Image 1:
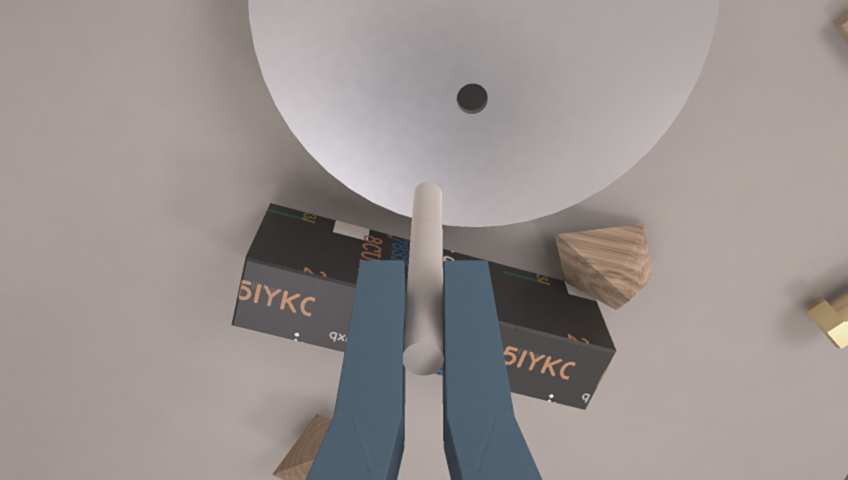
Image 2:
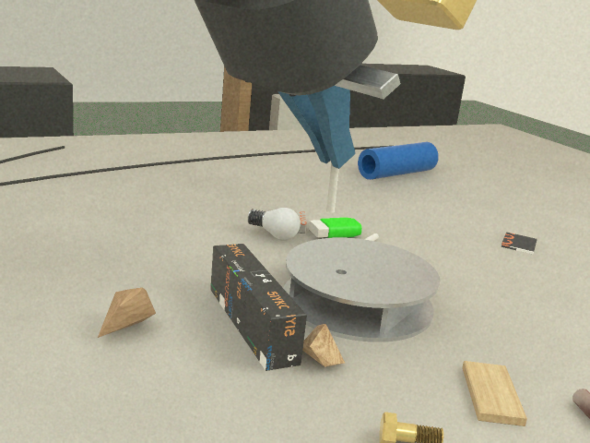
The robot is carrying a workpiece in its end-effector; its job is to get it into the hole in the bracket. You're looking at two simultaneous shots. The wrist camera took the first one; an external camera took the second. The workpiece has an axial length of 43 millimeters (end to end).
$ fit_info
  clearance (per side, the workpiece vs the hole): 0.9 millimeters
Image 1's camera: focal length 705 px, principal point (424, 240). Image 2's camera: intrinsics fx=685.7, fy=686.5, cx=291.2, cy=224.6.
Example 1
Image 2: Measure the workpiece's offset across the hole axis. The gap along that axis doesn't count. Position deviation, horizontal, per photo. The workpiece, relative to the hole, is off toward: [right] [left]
Left
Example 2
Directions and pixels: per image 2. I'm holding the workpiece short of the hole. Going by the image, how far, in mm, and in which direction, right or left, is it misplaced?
11 mm, left
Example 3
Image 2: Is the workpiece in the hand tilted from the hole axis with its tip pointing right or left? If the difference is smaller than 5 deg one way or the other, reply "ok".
ok
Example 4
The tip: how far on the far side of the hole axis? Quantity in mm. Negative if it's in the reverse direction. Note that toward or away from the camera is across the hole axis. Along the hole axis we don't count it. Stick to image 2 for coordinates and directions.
2
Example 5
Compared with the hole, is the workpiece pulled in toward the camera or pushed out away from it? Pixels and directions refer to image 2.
Pushed out
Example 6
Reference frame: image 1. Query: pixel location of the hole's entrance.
(472, 98)
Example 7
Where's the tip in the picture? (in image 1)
(427, 194)
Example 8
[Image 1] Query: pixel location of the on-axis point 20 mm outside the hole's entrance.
(479, 131)
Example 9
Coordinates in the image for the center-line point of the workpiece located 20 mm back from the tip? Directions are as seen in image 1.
(426, 255)
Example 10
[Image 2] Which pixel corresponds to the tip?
(330, 211)
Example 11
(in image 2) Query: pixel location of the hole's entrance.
(341, 272)
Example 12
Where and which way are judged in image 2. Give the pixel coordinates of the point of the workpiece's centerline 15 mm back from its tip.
(332, 185)
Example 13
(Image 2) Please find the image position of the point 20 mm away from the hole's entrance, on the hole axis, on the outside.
(345, 239)
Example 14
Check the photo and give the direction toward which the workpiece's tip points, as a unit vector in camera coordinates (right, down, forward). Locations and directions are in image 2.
[-0.08, 0.93, 0.35]
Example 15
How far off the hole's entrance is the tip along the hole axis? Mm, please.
35 mm
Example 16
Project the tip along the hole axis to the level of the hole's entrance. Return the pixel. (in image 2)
(323, 268)
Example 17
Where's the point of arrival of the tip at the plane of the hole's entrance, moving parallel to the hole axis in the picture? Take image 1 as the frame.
(426, 125)
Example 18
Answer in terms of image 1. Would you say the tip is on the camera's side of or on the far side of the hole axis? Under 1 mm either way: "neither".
Far side
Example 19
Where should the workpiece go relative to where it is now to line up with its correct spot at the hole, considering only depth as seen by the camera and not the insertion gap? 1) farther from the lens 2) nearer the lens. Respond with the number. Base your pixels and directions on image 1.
2
